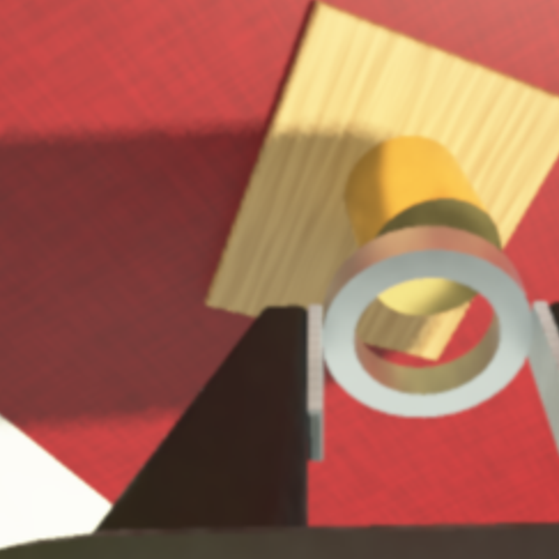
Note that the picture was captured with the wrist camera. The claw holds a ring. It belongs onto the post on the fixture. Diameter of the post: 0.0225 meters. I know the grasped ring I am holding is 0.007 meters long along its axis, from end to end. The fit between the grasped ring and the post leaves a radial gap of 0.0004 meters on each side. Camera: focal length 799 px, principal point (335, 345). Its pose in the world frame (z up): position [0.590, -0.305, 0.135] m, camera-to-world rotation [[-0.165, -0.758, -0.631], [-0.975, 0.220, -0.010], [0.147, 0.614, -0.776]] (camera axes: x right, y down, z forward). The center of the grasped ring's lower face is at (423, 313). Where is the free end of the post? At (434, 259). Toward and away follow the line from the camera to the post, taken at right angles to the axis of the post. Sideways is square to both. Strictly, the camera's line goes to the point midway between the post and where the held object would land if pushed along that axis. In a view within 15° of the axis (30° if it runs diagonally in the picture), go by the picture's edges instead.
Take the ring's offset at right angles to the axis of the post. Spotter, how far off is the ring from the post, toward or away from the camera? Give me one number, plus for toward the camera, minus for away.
-6.2 mm
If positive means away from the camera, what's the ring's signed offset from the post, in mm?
+6.2 mm
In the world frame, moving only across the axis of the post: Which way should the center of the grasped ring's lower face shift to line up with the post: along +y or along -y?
-y
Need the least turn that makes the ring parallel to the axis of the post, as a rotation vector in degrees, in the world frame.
[8, -2, 0]
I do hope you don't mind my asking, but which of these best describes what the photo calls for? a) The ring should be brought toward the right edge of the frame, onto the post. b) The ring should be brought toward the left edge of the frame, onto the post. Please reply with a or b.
a
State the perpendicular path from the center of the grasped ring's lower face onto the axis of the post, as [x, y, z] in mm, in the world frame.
[7.2, -3.6, 0.0]
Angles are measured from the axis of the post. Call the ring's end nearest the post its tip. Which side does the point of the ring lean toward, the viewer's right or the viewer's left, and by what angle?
The viewer's right, 8°
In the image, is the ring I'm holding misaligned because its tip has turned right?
Yes
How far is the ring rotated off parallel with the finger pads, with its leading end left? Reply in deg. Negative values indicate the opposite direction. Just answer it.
-1
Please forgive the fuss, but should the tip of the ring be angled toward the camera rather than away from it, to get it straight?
Yes
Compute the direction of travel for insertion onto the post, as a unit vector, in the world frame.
[0.00, 0.00, -1.00]
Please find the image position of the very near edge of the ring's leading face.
(388, 232)
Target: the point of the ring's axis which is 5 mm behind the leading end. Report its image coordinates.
(425, 331)
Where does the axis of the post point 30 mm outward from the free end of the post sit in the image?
(488, 378)
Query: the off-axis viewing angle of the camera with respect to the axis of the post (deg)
36°
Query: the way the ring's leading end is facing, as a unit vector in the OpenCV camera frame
[0.00, -0.62, 0.79]
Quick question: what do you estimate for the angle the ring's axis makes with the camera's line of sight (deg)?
36°
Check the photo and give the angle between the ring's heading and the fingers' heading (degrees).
1°
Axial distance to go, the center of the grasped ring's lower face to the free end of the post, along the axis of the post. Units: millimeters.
4.1 mm
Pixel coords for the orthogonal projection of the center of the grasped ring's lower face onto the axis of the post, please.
(440, 273)
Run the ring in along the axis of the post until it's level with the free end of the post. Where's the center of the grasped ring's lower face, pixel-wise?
(417, 299)
